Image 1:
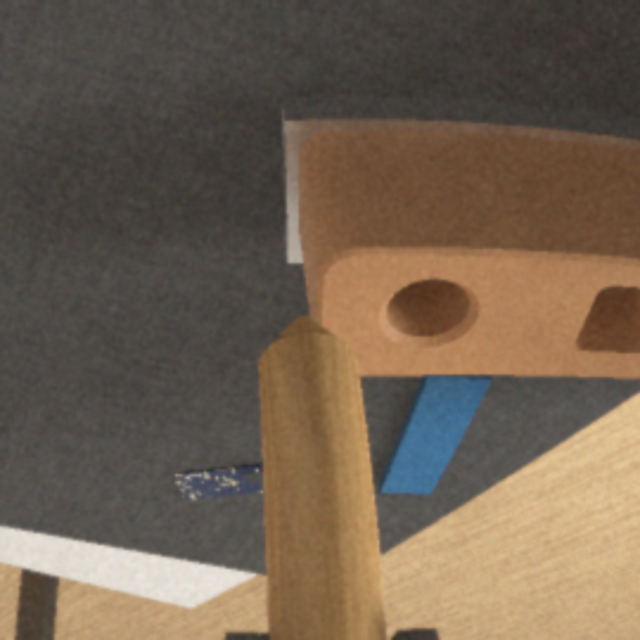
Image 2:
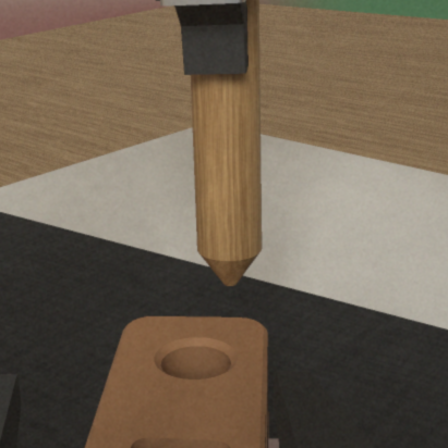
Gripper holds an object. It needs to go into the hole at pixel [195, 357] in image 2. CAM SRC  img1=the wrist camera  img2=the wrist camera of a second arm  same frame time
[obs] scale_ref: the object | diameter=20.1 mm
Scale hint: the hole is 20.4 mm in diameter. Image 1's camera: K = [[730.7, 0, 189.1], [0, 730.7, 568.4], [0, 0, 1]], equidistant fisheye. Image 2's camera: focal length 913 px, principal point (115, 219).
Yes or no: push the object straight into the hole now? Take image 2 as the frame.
No. Shift the object 11.2 mm left and 29.9 mm to the near side. Then guide it straight in.

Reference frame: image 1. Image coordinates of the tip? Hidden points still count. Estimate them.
(303, 322)

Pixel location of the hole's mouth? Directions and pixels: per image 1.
(429, 315)

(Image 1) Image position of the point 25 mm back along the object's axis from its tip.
(312, 416)

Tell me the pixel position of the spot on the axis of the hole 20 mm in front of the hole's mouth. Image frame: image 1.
(445, 382)

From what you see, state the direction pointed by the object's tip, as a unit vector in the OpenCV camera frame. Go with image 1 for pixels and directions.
[0.02, -0.92, 0.39]

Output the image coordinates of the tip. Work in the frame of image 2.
(230, 283)

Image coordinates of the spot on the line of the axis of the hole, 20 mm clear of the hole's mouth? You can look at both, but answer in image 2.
(193, 296)

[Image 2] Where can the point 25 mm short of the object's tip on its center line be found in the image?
(228, 209)

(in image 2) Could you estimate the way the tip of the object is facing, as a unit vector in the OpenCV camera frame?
[0.07, 0.93, 0.35]

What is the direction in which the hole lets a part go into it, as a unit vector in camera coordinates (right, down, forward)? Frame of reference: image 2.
[0.07, 0.93, 0.36]

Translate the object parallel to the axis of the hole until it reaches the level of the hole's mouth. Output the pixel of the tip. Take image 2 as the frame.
(230, 309)

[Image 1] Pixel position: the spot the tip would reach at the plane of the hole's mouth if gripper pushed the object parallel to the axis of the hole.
(300, 291)
